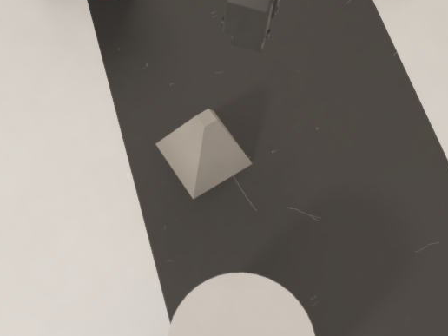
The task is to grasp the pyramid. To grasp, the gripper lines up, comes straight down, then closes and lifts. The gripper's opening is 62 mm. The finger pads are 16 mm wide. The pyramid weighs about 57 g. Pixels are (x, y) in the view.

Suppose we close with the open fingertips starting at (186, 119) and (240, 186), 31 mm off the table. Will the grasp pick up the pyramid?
Yes
